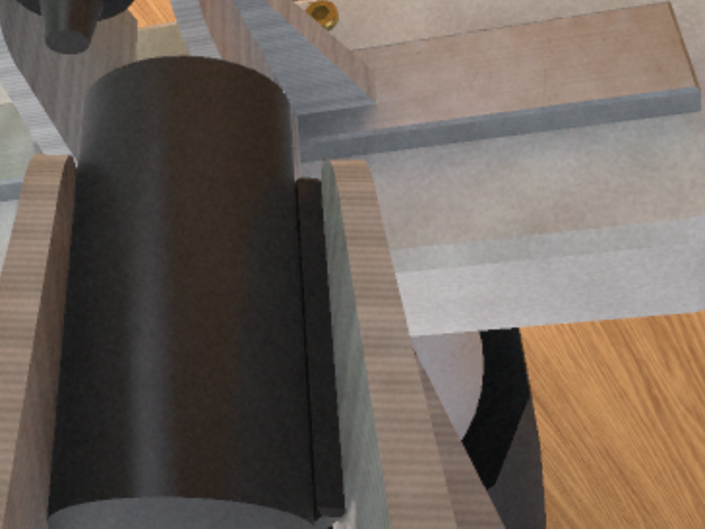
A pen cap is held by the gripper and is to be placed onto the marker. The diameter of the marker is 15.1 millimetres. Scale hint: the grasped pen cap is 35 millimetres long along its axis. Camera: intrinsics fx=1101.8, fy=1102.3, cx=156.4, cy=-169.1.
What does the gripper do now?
Shift the pen cap 1.2 cm left and 0.1 cm away from the camera. Then push it straight on.

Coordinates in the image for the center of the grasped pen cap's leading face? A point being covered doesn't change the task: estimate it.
(186, 109)

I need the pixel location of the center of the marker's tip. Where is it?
(67, 42)

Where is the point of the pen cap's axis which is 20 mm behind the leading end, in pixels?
(183, 325)

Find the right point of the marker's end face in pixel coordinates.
(89, 43)

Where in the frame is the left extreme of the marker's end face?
(45, 41)

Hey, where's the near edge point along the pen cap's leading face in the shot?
(194, 54)

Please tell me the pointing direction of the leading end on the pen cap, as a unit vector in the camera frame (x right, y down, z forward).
[0.03, -0.73, 0.68]

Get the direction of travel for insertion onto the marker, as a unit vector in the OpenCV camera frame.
[0.03, -0.73, 0.68]

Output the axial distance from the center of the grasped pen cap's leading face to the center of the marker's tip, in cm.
0.8

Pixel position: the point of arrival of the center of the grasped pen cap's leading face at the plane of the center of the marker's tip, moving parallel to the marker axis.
(187, 41)
